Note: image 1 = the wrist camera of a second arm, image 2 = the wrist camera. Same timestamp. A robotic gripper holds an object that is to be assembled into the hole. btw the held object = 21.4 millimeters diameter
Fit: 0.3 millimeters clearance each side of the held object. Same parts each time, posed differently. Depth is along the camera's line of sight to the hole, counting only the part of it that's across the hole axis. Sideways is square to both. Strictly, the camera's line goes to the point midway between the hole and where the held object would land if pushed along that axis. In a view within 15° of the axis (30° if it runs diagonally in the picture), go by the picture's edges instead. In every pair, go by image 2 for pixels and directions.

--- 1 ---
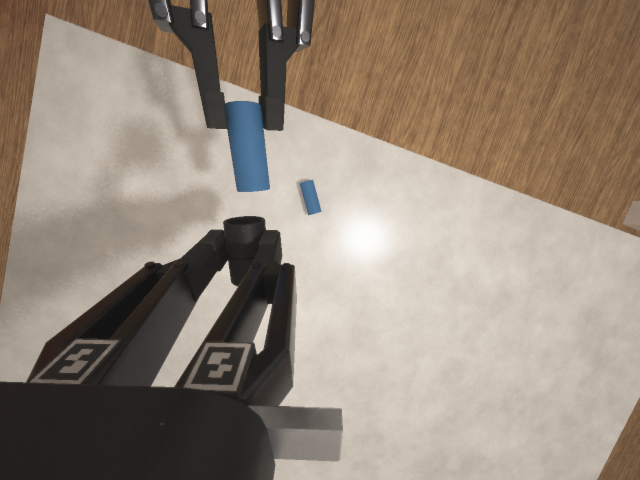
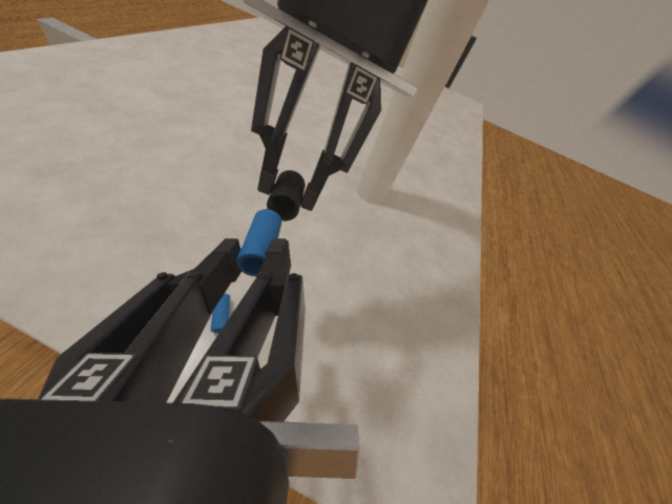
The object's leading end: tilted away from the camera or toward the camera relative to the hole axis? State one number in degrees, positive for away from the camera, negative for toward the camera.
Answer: 1.1
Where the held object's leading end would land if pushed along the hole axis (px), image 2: (273, 207)
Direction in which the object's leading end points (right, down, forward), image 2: [0.00, -0.68, 0.74]
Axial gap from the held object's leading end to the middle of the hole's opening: 19.7 mm

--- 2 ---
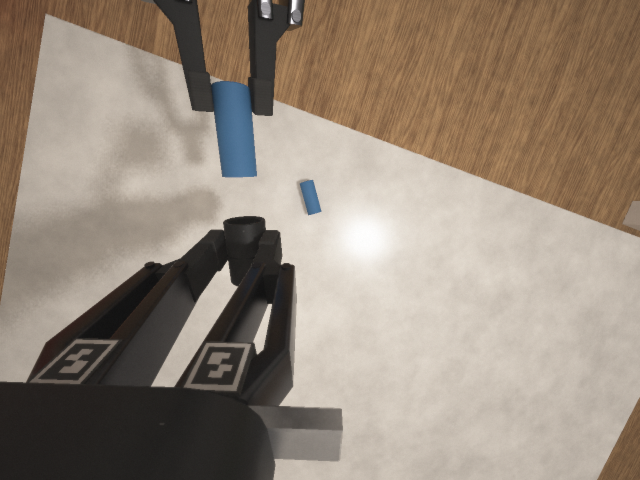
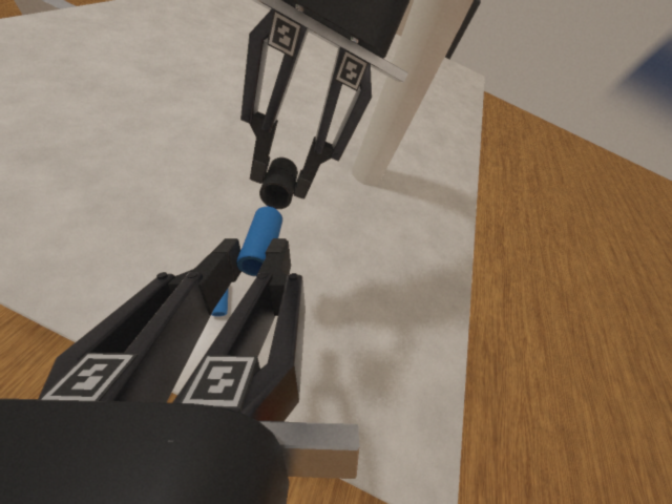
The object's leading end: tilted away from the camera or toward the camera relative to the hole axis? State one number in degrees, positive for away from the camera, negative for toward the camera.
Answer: 0.0
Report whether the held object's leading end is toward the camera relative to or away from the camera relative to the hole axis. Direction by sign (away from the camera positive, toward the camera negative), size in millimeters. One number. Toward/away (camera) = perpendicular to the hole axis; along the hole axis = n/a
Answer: 0.0
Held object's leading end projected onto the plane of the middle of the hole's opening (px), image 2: (275, 196)
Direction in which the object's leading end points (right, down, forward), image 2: [0.03, -0.73, 0.68]
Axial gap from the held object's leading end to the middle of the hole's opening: 28.4 mm

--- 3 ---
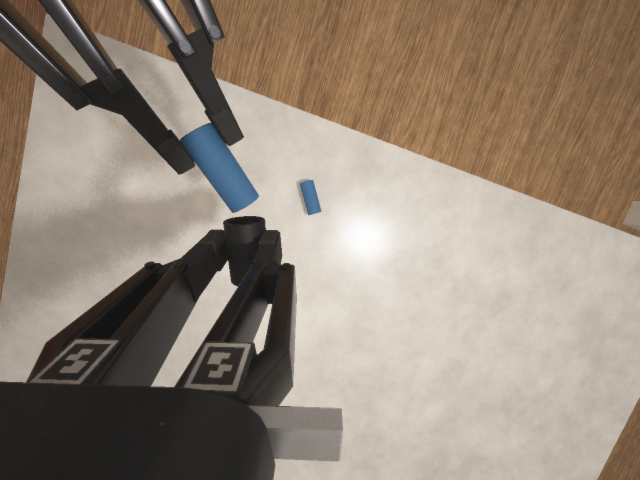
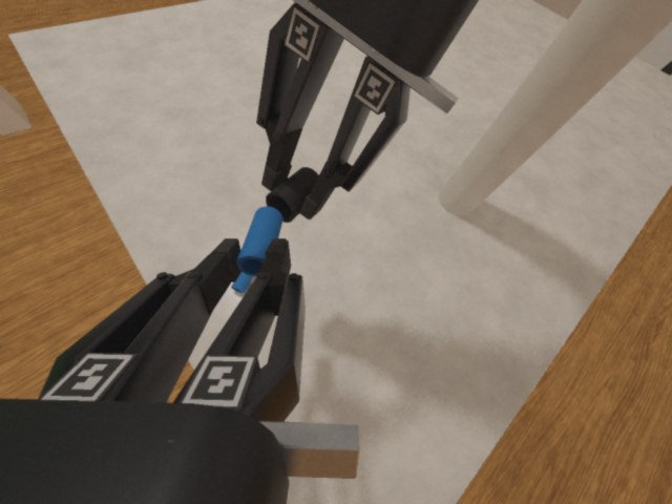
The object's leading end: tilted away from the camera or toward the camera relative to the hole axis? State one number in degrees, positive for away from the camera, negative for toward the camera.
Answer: 21.8
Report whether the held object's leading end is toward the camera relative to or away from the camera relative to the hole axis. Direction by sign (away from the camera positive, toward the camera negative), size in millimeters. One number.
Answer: 3.0
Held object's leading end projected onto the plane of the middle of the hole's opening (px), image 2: (277, 210)
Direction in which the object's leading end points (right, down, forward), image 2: [0.03, -0.73, 0.68]
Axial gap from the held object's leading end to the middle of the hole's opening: 10.6 mm

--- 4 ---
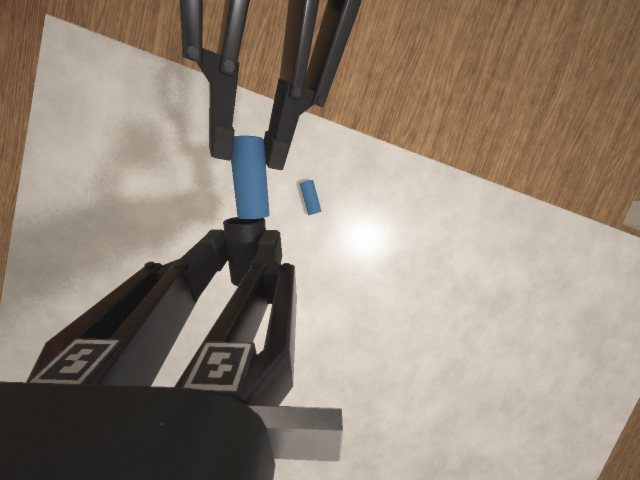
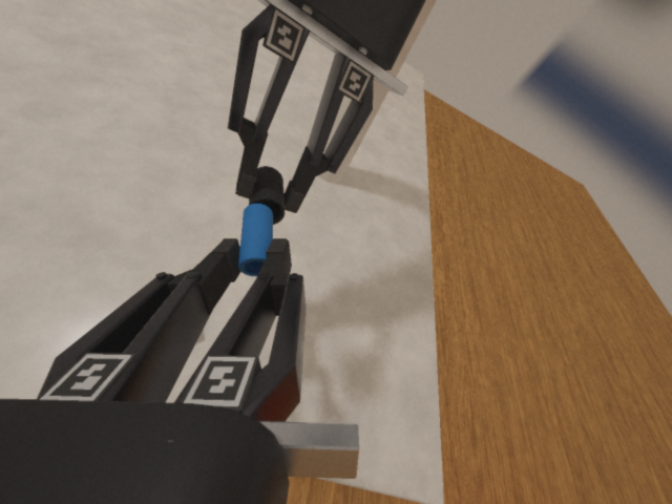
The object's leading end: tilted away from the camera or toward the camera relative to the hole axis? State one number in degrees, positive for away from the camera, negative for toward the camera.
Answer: -2.9
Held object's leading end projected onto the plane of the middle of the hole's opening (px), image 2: (258, 212)
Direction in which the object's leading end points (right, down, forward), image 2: [-0.15, -0.79, 0.60]
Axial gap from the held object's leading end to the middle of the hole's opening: 2.0 mm
